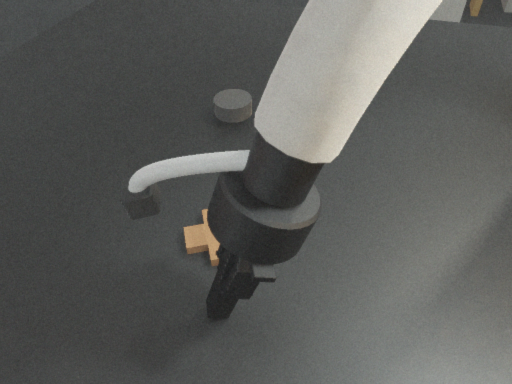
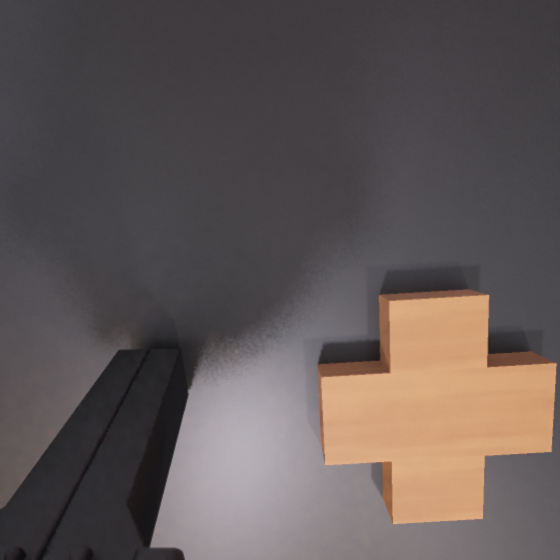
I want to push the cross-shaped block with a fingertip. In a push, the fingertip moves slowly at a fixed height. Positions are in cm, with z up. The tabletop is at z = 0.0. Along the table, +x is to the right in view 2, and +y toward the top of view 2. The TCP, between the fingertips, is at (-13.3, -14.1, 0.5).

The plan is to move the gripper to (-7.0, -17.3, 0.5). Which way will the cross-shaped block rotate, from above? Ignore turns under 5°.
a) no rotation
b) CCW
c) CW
b
